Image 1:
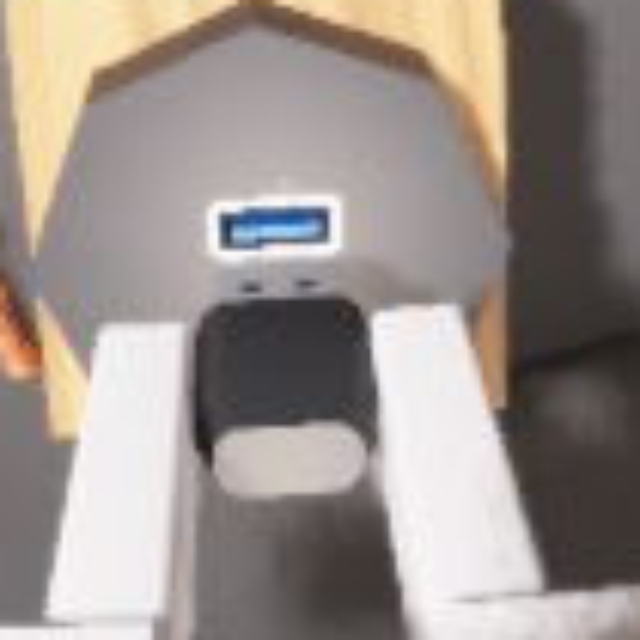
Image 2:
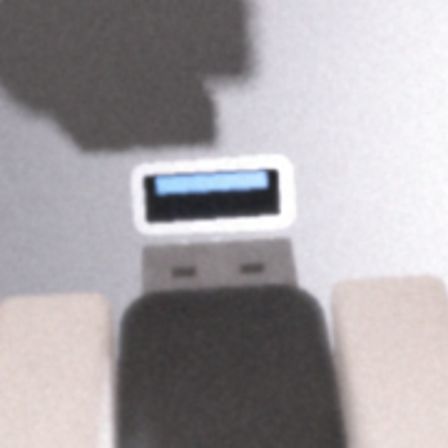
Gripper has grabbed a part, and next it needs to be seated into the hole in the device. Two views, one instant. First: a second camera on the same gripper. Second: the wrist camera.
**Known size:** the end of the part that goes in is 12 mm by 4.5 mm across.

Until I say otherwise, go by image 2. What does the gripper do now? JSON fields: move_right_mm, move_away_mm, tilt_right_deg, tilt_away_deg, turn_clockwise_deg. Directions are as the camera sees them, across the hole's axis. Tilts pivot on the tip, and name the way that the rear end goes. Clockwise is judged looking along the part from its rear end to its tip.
{"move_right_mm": -0.1, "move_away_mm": 0.1, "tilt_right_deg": 0, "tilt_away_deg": 0, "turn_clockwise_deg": 0}
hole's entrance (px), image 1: x=275, y=227
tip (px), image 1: x=278, y=283
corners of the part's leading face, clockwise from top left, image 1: x=215, y=266, x=338, y=258, x=340, y=300, x=218, y=308
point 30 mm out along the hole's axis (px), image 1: x=283, y=349
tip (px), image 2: x=218, y=266
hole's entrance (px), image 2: x=212, y=195
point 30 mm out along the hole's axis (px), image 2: x=223, y=354
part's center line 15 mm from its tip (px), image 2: x=224, y=353
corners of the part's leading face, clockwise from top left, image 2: x=141, y=244, x=291, y=236, x=294, y=288, x=145, y=297
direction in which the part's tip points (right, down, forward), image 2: [0.03, -0.17, 0.98]
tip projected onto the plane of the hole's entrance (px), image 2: x=213, y=194
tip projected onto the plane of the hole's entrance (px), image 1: x=274, y=227
